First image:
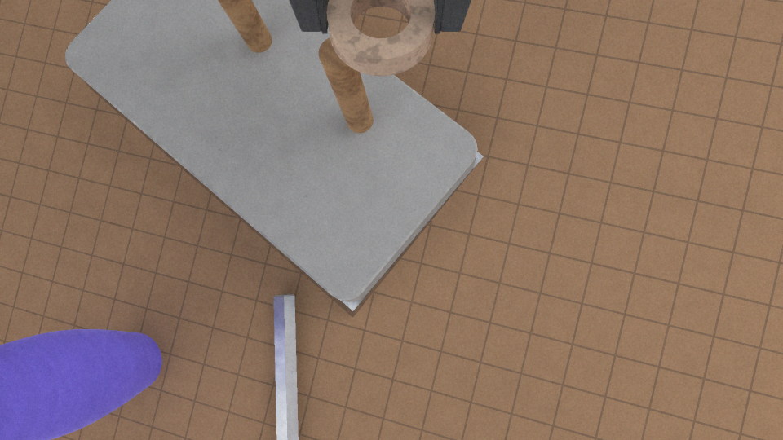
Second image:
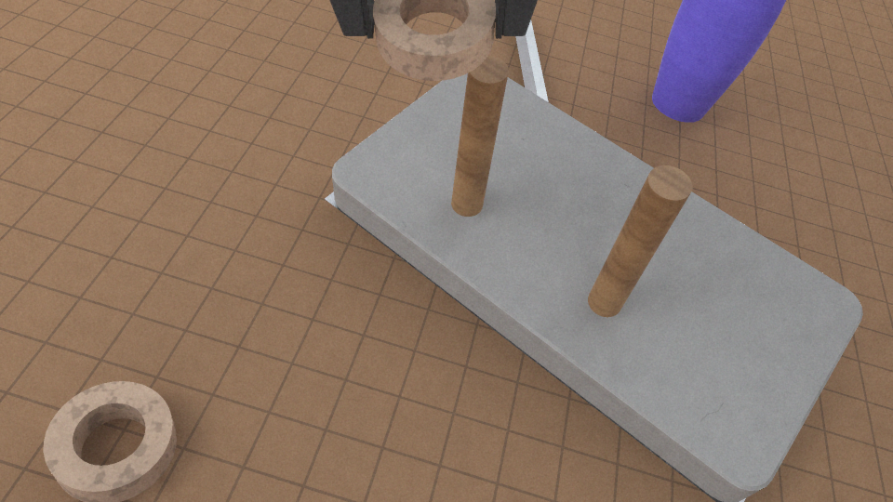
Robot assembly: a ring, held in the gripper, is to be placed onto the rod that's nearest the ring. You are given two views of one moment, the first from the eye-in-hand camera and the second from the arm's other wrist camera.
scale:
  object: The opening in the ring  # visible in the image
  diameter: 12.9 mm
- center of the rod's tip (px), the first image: (335, 52)
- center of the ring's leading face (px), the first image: (381, 31)
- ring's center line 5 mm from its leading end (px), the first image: (381, 17)
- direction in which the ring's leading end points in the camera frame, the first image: [0.00, 0.29, 0.96]
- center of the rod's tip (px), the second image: (488, 69)
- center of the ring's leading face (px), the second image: (435, 36)
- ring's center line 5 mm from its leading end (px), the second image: (434, 16)
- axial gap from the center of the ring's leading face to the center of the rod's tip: 7.9 mm
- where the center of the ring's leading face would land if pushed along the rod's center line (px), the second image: (432, 68)
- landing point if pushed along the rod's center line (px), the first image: (384, 48)
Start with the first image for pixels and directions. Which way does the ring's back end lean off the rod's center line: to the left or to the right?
right
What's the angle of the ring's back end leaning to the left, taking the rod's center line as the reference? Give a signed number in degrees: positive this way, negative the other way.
-6
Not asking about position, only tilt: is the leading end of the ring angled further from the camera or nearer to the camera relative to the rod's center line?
nearer
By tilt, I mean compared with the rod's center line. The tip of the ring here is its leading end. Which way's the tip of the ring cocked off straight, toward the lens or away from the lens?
Toward
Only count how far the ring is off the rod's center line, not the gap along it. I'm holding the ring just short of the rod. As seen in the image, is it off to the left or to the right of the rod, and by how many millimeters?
To the right, 11.3 mm
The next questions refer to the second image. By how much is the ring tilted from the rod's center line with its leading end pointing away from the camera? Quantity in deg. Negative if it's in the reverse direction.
6
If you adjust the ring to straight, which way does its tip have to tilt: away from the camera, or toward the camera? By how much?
Toward the camera, 6 degrees
